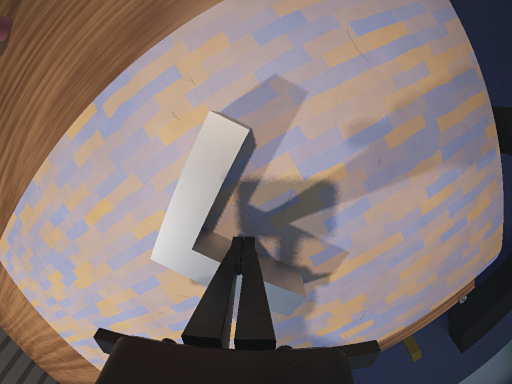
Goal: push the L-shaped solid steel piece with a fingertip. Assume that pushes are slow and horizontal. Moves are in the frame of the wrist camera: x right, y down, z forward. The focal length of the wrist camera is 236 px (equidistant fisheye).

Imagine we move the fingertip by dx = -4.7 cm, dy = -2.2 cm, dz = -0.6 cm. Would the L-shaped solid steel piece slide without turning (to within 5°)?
Yes.
